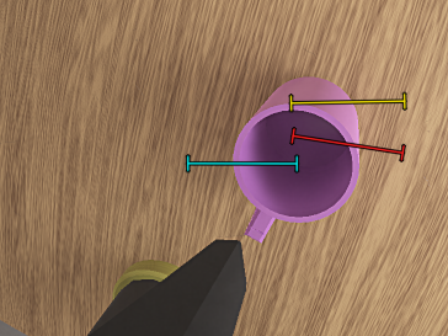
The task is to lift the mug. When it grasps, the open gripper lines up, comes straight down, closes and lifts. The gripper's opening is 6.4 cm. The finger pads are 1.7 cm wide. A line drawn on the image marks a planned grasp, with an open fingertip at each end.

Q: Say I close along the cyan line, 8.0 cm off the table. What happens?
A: It's held firmly, and lifts cleanly.
